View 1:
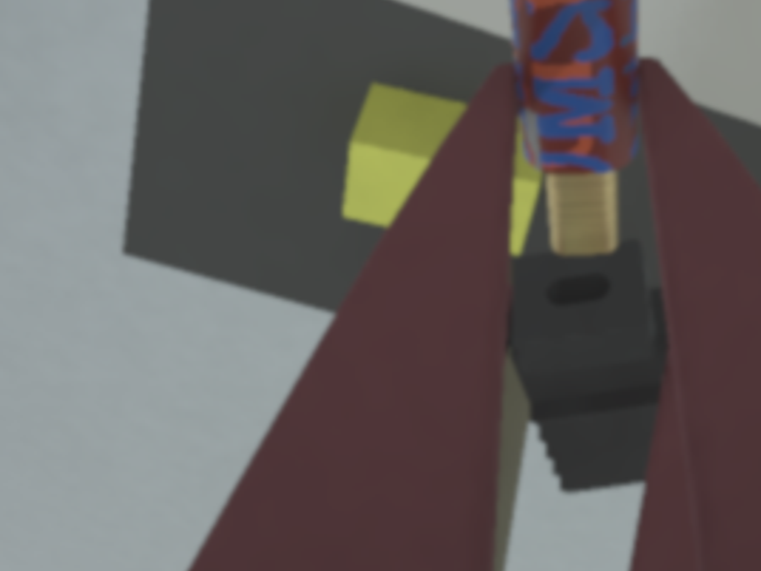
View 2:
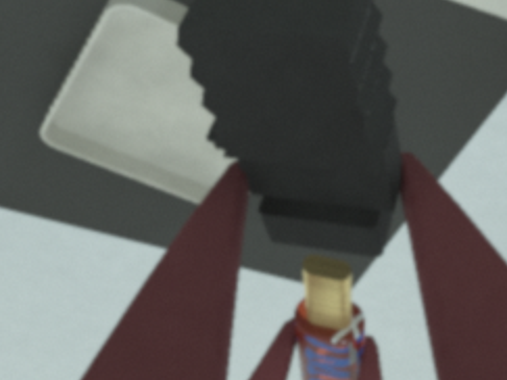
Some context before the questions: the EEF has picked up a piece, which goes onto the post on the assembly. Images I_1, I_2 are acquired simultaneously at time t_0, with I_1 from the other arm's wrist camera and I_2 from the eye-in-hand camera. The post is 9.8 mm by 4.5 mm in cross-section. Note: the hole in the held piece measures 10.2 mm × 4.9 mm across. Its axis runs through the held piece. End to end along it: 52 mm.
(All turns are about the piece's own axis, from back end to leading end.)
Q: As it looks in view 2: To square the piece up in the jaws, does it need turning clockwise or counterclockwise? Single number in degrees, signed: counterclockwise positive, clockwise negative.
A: 17
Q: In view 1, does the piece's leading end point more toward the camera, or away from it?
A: Toward
